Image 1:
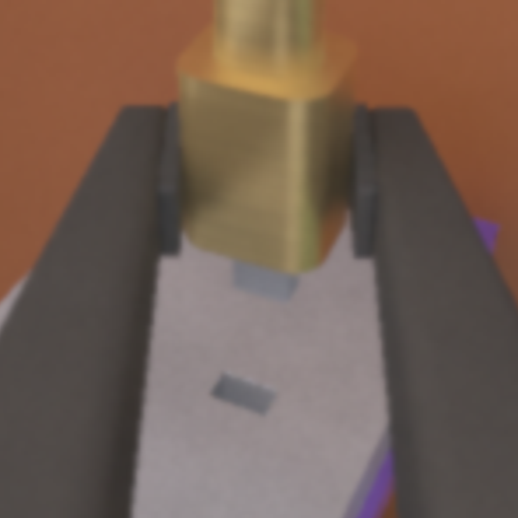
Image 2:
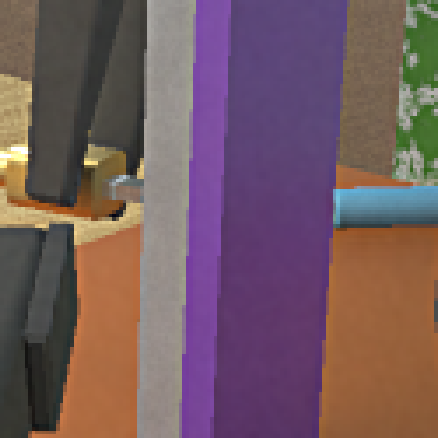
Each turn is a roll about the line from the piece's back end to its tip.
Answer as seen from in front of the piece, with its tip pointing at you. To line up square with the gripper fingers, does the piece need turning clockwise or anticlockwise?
clockwise

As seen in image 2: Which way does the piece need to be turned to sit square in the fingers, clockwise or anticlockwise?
clockwise

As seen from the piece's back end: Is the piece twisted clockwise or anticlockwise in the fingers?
clockwise

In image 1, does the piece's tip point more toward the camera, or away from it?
away

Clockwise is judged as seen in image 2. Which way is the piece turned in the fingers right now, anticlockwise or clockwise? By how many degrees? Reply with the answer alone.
anticlockwise, 22 degrees
